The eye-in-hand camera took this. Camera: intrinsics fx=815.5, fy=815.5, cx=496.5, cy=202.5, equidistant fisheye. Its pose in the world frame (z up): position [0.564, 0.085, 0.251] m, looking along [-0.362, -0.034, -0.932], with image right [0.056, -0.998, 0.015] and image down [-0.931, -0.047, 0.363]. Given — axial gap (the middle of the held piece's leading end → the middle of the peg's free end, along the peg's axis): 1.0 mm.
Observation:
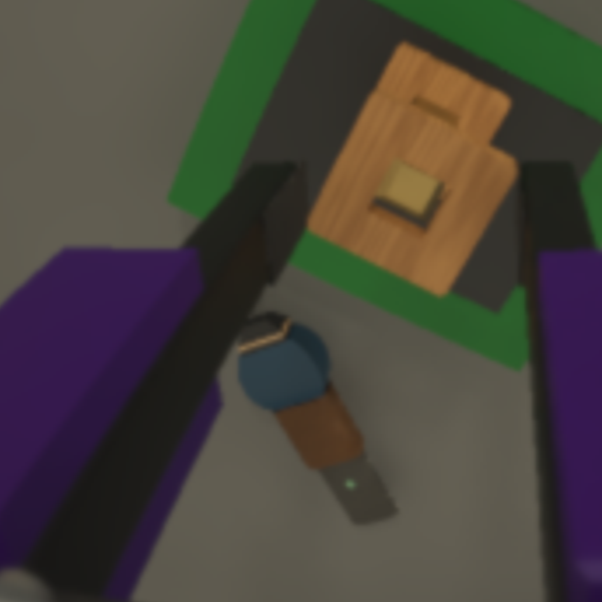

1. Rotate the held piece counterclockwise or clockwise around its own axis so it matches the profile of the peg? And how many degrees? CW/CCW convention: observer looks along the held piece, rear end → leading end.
0 degrees

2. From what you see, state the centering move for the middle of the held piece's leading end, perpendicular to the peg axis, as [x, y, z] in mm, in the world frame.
[0.0, 0.0, 0.0]

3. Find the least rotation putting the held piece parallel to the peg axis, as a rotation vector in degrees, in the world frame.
[1, -1, 0]

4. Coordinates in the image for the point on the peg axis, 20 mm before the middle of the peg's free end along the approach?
[402, 227]

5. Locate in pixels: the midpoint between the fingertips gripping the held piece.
[410, 191]

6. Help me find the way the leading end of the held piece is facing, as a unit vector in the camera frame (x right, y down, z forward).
[0.00, -0.35, 0.94]

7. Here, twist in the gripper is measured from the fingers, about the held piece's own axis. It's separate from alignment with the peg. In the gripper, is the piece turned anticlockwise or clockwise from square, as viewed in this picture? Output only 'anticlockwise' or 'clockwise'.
clockwise

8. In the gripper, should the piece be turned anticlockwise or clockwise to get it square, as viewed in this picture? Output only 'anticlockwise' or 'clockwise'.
anticlockwise

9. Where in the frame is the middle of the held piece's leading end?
[411, 190]

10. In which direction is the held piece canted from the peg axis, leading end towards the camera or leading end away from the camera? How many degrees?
0 degrees

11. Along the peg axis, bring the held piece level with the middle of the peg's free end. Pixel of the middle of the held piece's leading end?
[412, 189]

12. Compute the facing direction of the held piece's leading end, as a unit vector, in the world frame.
[-0.01, -0.02, -1.00]
